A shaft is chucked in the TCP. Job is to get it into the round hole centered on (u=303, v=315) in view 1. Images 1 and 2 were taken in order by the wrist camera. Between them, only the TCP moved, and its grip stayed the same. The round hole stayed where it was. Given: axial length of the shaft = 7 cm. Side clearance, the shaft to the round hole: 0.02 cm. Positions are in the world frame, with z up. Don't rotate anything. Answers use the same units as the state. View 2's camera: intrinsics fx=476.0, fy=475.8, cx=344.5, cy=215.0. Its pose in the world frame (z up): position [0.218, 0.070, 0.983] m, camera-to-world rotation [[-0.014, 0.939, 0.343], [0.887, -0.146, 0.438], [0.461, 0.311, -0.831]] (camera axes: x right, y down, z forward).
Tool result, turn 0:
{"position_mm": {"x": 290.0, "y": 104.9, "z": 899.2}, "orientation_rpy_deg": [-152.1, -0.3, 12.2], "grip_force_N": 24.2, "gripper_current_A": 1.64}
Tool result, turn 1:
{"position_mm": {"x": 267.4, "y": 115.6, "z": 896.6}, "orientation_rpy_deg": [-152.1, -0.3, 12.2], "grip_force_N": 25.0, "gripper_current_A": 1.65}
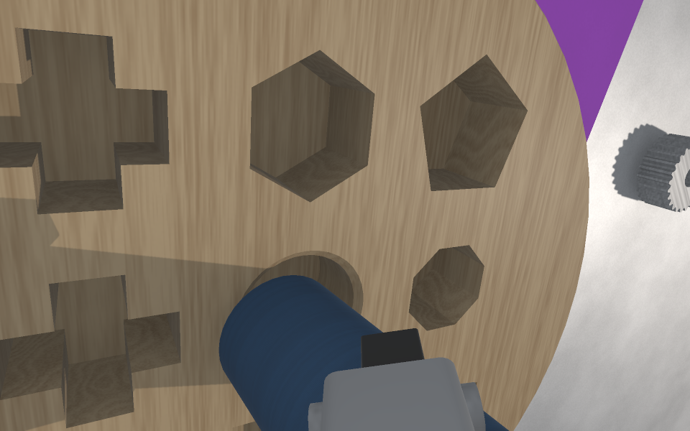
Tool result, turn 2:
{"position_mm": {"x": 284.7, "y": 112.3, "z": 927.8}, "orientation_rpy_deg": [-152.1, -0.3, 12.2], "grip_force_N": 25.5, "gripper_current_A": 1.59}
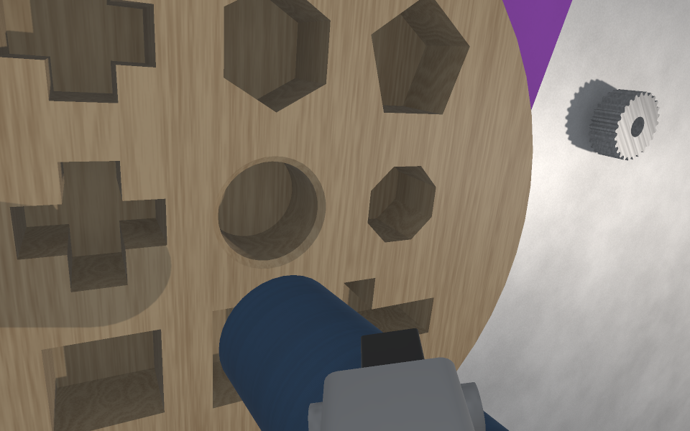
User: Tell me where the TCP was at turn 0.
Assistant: {"x": 290.0, "y": 104.9, "z": 899.2}
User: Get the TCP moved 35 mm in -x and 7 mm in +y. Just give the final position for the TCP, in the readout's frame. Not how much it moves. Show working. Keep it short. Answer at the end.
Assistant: Now at {"x": 284.7, "y": 112.3, "z": 927.8}
Move by {"x": -35.0, "y": 7.0, "z": 0.0}
x: 284.7 - 35.0 = 249.7
y: 112.3 + 7.0 = 119.3
z: 927.8 + 0.0 = 927.8
So: {"x": 249.7, "y": 119.3, "z": 927.8}
